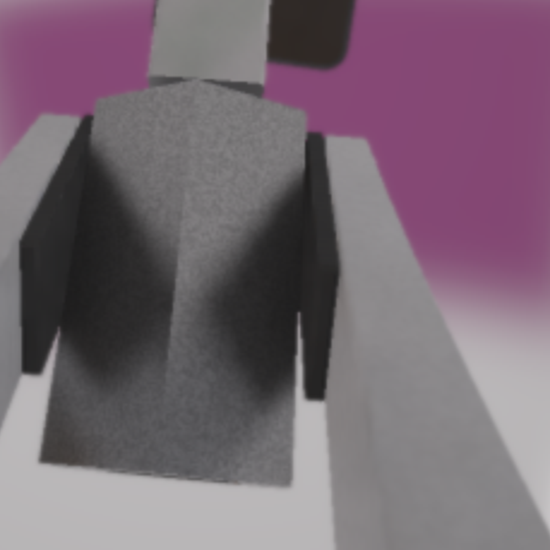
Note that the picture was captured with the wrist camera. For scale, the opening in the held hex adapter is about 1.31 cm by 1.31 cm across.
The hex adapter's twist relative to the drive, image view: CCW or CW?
CCW
